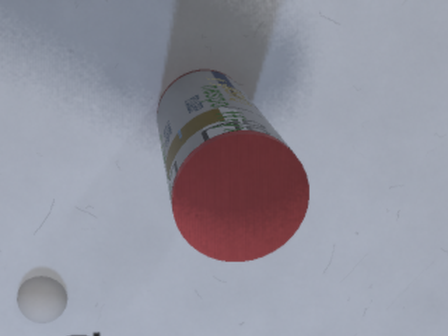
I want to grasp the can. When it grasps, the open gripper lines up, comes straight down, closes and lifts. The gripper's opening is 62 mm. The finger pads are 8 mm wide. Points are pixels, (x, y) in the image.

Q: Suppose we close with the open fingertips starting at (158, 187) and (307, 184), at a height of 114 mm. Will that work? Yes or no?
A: Yes
